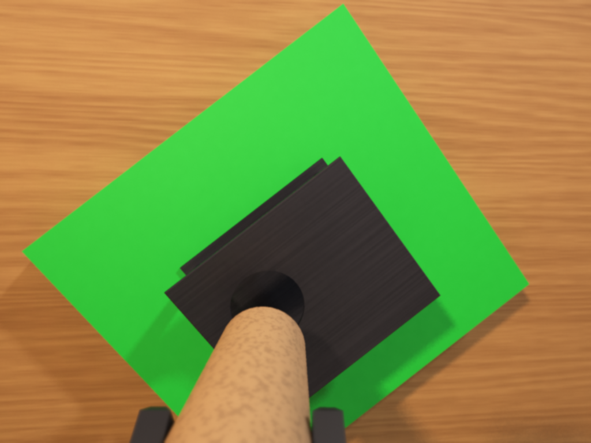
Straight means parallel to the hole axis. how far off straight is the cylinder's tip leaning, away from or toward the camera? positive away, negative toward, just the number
+6°
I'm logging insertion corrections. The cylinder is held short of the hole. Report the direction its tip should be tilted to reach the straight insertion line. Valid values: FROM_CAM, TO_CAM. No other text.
TO_CAM
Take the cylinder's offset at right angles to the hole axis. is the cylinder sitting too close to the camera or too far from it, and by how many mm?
too far from the camera, 4.6 mm
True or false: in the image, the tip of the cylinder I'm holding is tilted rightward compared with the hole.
True
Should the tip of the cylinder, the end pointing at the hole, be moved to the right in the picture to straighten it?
No
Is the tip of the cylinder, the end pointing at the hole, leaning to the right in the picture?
Yes
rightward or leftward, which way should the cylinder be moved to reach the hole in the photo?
rightward
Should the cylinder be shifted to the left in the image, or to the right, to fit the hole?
It should be shifted to the right.
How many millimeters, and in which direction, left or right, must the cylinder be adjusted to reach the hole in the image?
2.9 mm, right
